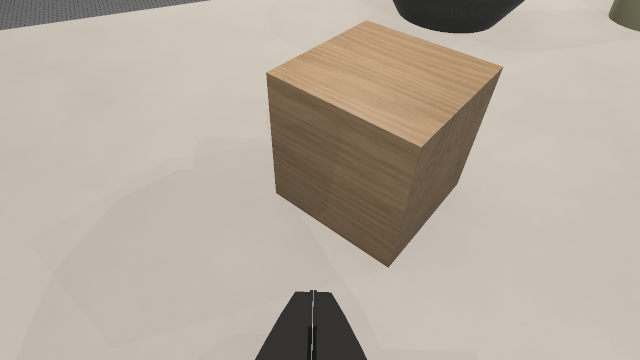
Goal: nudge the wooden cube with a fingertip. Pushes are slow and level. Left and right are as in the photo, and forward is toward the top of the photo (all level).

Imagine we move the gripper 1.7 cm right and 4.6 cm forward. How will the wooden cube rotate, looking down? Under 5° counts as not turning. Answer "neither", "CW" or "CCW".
neither

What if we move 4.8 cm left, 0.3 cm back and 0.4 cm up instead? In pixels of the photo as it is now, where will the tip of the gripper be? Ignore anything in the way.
(160, 313)

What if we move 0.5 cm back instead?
(312, 328)
